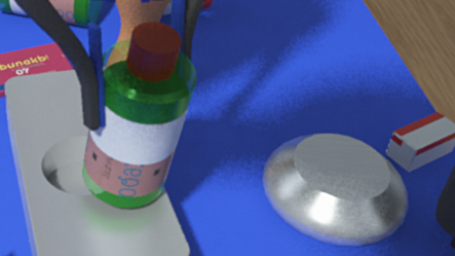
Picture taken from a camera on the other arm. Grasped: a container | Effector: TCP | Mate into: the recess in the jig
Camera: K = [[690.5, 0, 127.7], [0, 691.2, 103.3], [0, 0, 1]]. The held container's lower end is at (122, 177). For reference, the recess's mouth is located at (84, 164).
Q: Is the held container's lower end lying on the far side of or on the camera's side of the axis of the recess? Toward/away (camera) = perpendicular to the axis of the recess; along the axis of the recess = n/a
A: Camera's side
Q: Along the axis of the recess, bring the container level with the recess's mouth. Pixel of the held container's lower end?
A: (122, 182)
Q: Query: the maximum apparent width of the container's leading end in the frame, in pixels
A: 73 px
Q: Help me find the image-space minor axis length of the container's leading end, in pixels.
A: 56 px
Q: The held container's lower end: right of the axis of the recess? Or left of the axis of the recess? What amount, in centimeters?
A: Right, 1.56 cm
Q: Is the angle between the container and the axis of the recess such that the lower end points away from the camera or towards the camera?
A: Away
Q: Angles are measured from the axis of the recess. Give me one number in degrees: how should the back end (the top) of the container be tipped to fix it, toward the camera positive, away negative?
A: -5°
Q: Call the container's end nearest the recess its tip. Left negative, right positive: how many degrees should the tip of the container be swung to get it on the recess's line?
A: 7°
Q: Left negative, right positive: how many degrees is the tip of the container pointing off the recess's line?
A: -7°
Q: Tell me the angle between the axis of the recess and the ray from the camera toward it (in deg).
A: 46°
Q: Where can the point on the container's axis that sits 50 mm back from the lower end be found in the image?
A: (145, 85)
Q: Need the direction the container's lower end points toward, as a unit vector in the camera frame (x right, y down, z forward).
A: [-0.16, 0.71, 0.69]
